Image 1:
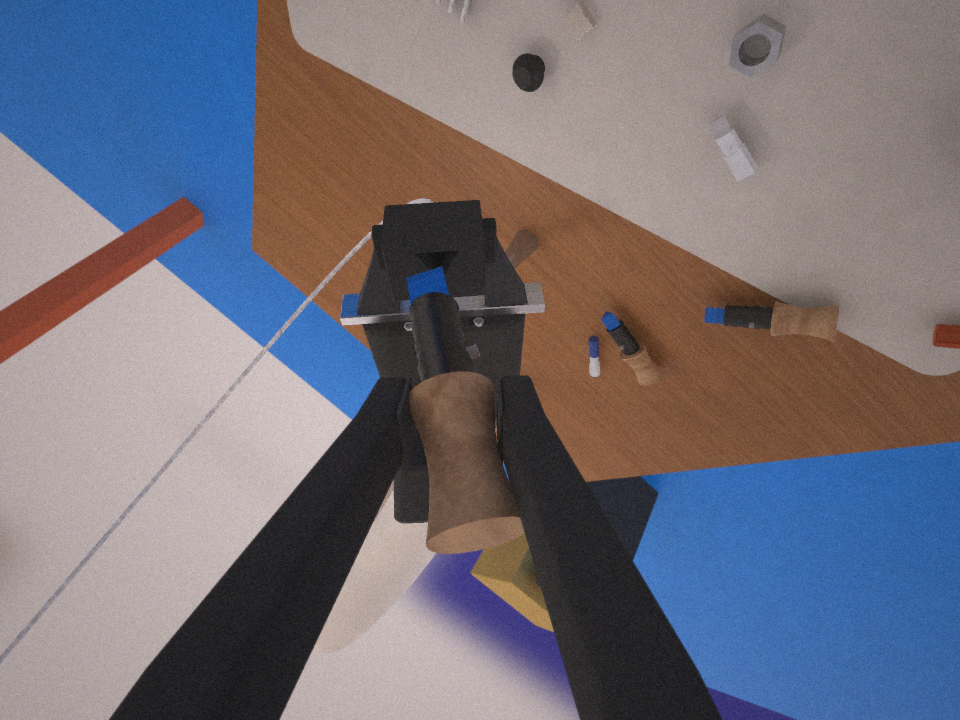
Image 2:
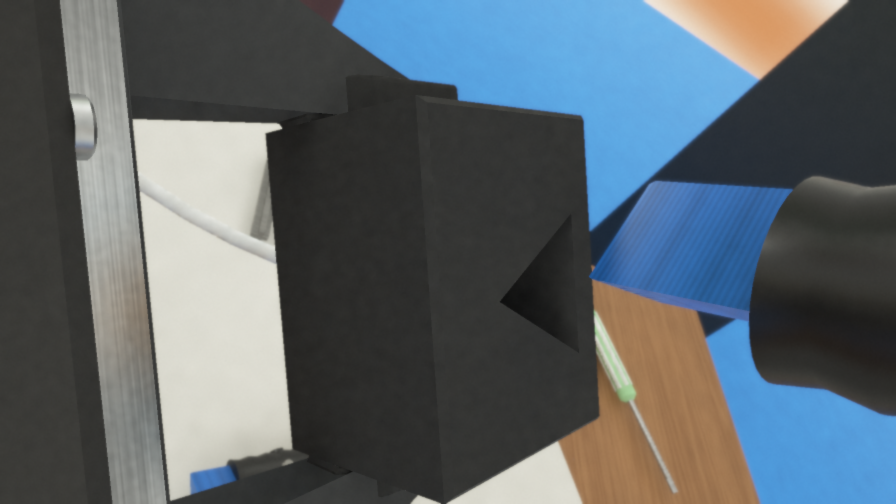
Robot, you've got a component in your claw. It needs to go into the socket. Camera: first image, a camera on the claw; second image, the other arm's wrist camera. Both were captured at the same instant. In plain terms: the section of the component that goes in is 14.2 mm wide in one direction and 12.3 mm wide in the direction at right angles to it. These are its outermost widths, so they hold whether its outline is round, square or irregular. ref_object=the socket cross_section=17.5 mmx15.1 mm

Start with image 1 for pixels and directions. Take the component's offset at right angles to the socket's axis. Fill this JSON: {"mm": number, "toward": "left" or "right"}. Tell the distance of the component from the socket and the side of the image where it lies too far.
{"mm": 4.1, "toward": "left"}
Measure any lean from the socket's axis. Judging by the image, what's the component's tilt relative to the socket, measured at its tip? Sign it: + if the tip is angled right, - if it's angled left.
-8°
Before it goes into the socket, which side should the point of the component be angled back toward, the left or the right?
It should be angled back toward the right.
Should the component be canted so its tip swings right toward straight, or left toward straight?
Right
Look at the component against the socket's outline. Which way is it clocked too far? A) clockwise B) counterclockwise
B
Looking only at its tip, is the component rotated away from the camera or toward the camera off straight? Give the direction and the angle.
Toward the camera, 5°
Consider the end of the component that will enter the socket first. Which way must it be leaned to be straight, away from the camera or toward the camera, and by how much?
Away from the camera, 5°
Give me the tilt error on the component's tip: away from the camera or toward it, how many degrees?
Toward the camera, 5°
